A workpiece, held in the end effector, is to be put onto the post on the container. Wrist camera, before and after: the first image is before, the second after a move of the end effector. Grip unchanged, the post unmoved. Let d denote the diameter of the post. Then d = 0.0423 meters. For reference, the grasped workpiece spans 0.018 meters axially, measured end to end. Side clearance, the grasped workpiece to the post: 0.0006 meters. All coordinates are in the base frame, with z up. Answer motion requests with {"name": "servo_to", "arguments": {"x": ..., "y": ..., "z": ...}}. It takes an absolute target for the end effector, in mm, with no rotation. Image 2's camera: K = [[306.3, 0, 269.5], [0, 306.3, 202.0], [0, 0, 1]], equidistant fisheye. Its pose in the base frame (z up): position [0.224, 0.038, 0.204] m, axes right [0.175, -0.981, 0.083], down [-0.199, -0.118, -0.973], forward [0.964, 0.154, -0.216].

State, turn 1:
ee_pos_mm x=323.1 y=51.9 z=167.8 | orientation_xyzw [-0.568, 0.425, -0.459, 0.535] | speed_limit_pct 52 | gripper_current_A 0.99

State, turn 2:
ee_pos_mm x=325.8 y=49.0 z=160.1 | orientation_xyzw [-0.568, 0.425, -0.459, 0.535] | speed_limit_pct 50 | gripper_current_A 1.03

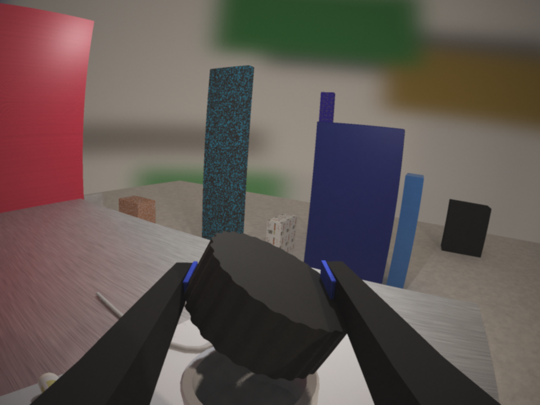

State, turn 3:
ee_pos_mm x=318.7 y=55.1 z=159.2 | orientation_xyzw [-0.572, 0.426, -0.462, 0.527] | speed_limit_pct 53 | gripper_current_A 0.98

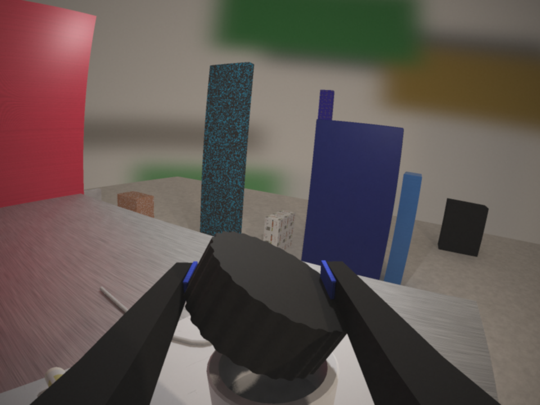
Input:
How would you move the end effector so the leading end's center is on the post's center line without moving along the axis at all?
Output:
{"name": "servo_to", "arguments": {"x": 314.2, "y": 49.0, "z": 159.7}}
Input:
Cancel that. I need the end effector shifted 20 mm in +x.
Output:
{"name": "servo_to", "arguments": {"x": 338.7, "y": 55.1, "z": 159.2}}
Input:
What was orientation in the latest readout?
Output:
[-0.572, 0.426, -0.462, 0.527]
